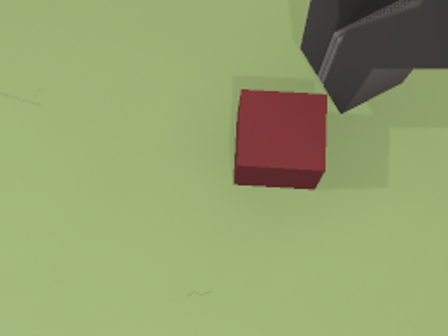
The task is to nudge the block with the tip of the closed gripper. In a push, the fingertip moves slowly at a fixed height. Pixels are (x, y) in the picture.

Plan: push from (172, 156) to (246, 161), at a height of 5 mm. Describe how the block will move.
It slides, and turns counterclockwise by about 30° (seen from above).
